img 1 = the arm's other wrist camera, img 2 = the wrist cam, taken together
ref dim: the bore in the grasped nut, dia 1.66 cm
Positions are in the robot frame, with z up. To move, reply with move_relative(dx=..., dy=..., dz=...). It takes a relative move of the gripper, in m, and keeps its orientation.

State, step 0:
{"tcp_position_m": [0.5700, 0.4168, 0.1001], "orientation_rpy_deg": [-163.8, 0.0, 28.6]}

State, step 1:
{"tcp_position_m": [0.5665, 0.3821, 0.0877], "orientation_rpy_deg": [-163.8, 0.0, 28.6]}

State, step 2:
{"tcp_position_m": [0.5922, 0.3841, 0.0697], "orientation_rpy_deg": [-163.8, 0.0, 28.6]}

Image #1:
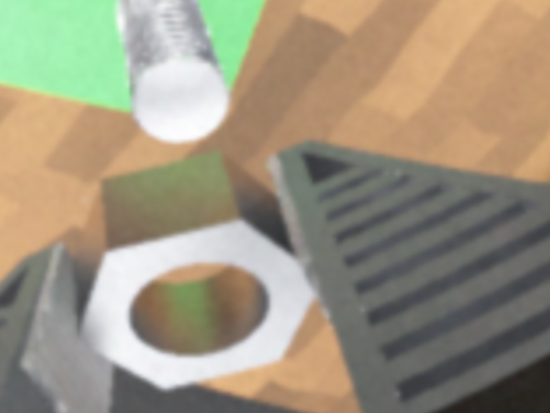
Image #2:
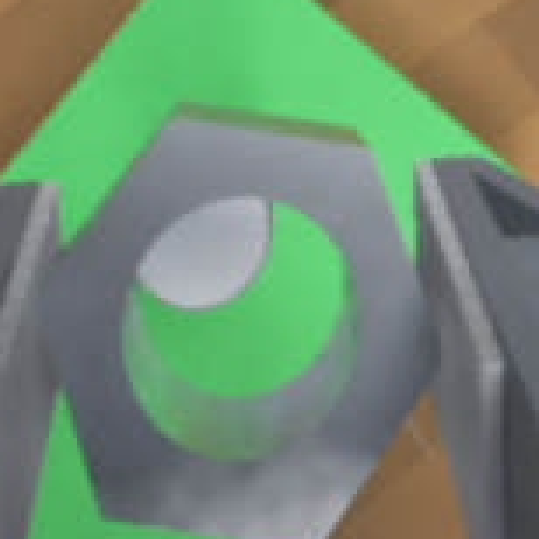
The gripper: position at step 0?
[0.5700, 0.4168, 0.1001]

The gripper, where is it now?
[0.5922, 0.3841, 0.0697]

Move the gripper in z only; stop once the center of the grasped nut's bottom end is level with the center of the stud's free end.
move_relative(dx=0.0000, dy=0.0000, dz=-0.0285)
